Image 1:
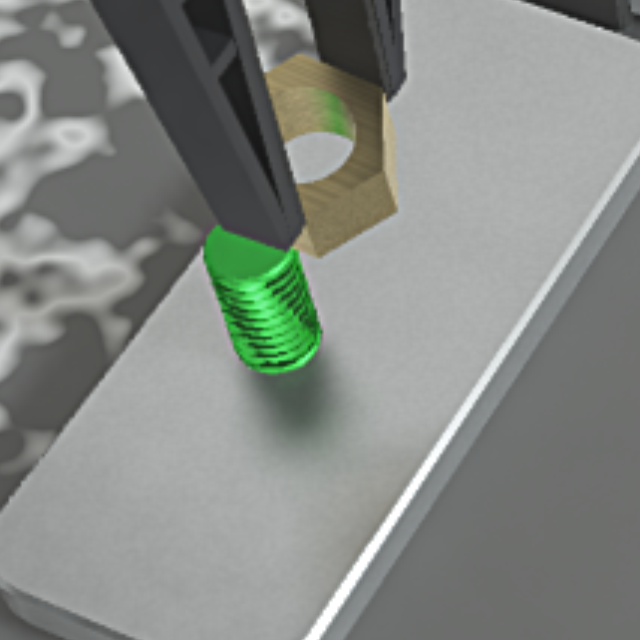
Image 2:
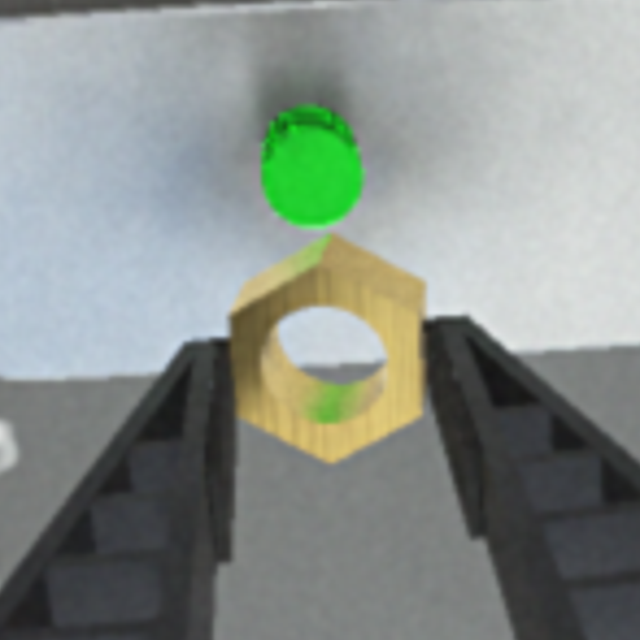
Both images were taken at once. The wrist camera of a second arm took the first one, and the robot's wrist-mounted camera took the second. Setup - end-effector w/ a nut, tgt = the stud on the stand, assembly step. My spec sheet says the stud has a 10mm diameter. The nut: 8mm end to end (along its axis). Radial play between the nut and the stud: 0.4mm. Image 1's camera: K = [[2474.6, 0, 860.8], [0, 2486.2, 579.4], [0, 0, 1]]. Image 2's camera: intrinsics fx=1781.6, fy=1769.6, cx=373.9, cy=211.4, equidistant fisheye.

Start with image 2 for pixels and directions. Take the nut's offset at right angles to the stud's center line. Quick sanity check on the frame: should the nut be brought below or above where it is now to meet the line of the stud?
Above
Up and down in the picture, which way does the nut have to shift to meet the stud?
Up
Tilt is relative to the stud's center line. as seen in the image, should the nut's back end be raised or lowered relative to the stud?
it should be raised.
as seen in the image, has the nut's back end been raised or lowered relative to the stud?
it's been lowered.
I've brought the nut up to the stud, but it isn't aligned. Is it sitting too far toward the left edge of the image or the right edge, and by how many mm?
The right edge, 1.8 mm
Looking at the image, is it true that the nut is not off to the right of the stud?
No
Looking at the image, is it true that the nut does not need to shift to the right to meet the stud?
Yes
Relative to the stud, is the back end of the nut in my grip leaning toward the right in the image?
No
